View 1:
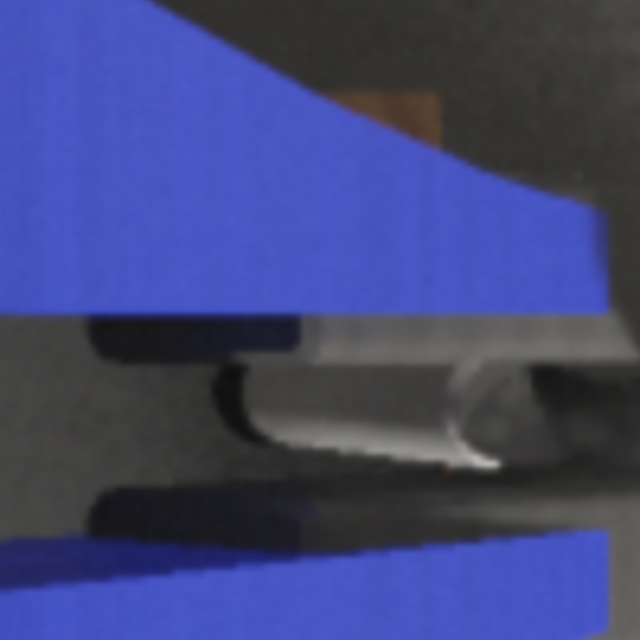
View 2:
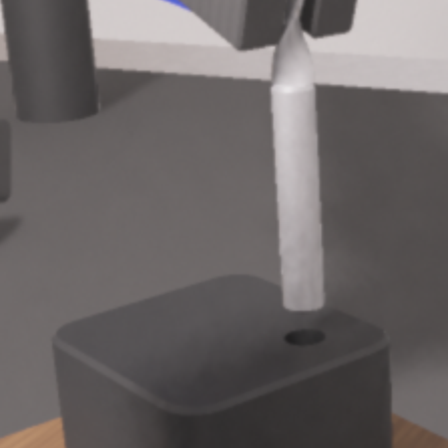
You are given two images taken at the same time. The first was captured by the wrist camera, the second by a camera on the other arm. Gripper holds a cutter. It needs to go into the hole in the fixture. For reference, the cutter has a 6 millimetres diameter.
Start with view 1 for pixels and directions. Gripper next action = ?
It's lined up and straight, so guide it straight in.
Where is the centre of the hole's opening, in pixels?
(269, 391)
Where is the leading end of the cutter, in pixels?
(295, 391)
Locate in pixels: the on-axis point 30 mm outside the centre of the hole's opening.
(453, 404)
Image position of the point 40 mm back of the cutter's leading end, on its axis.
(571, 409)
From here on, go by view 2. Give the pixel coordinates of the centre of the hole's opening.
(304, 337)
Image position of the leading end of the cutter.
(304, 307)
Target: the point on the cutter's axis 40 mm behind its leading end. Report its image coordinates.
(290, 30)
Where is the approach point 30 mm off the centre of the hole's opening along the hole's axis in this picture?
(294, 137)
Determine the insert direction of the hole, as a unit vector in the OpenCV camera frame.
[0.04, 0.94, 0.35]
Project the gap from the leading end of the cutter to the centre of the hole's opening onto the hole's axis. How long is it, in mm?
4.7 mm
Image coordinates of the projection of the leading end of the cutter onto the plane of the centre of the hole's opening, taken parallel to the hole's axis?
(305, 337)
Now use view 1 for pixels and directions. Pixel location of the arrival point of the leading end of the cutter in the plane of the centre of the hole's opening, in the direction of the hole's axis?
(270, 389)
